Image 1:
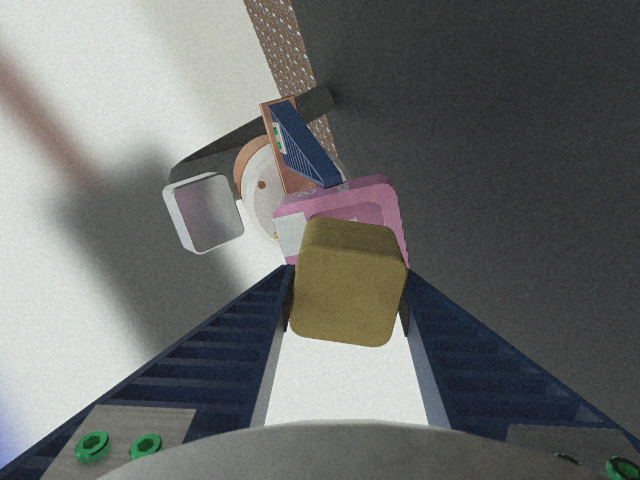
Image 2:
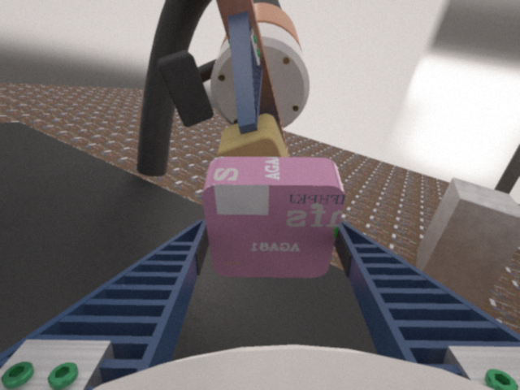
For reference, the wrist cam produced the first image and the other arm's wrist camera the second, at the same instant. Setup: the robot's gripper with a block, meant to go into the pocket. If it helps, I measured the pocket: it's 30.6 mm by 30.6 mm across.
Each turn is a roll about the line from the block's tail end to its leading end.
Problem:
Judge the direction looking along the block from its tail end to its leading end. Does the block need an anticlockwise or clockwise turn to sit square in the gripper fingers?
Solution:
anticlockwise

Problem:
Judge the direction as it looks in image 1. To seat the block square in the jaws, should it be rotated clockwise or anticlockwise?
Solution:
anticlockwise
